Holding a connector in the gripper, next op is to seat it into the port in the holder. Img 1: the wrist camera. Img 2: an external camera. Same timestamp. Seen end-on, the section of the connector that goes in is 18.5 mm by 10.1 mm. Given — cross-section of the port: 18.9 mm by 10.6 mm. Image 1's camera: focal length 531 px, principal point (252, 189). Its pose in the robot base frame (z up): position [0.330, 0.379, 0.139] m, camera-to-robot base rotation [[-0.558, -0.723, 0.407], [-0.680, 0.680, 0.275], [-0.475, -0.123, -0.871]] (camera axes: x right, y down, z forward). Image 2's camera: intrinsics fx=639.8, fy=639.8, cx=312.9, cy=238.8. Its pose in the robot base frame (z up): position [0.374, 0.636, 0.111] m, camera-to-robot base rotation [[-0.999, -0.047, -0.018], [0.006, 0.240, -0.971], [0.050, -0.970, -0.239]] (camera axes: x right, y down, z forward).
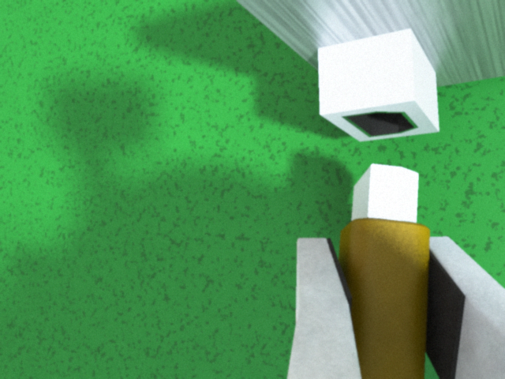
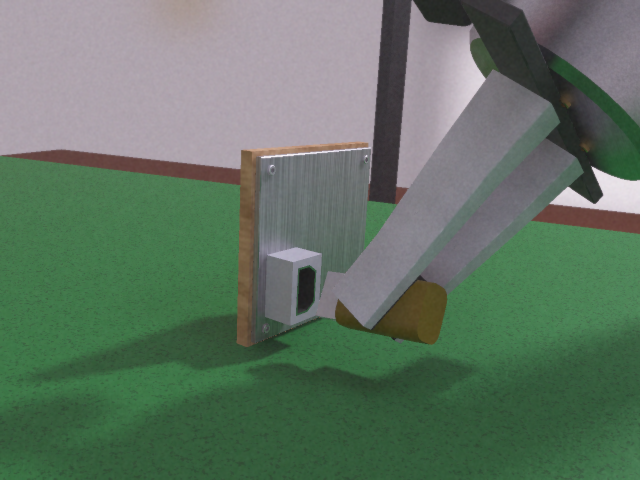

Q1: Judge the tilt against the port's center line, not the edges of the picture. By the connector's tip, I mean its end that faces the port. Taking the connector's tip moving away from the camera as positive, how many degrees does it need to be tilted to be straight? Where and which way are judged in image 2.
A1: -7°
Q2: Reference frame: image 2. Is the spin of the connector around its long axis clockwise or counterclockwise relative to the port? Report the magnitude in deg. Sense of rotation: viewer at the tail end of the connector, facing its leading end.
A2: clockwise, 28°
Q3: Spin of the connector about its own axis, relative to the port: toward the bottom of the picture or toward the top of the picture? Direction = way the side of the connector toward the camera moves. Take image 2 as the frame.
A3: up
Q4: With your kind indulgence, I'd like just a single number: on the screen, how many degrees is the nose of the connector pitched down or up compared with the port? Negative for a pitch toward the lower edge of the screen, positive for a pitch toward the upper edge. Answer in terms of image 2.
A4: -6°
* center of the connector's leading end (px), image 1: (385, 177)
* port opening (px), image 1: (383, 123)
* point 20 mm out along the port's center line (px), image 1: (387, 215)
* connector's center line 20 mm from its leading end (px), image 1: (380, 270)
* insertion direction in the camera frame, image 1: [-0.01, -0.99, 0.15]
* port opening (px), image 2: (306, 289)
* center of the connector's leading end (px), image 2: (328, 296)
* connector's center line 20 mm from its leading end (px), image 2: (368, 303)
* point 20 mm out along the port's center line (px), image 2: (345, 300)
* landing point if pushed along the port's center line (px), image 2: (306, 289)
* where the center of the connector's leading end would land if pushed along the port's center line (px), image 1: (383, 124)
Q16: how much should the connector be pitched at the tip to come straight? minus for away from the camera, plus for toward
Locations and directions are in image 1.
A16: +7°
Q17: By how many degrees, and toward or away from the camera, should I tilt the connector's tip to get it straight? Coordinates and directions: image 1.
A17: 7 degrees, toward the camera.
